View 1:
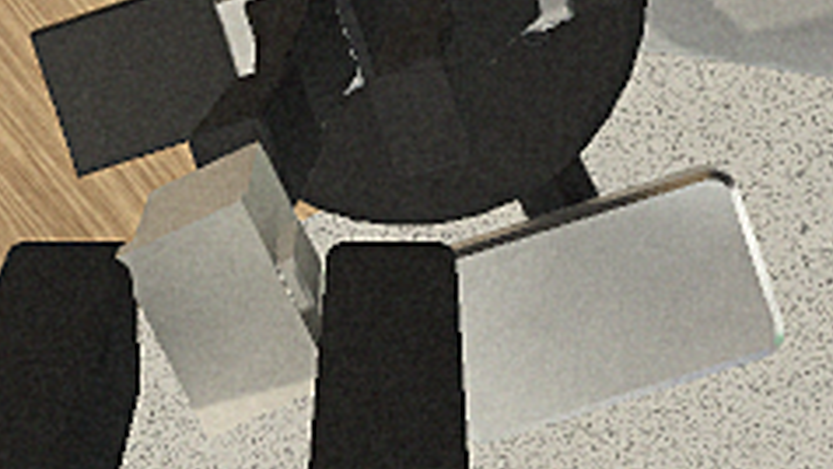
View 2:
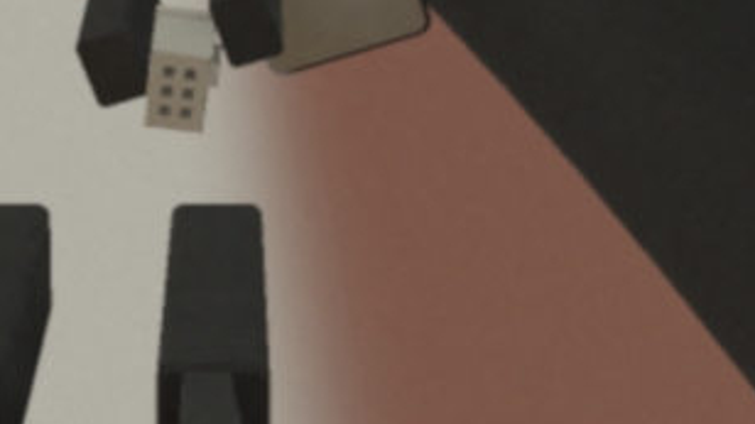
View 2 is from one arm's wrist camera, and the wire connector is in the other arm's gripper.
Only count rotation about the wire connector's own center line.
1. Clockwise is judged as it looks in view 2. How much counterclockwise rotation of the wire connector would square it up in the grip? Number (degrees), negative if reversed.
26
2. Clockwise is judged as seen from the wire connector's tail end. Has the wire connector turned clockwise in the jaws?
No
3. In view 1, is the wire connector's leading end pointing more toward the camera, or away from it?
Away
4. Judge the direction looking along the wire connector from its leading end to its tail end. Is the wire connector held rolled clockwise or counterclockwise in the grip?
Clockwise
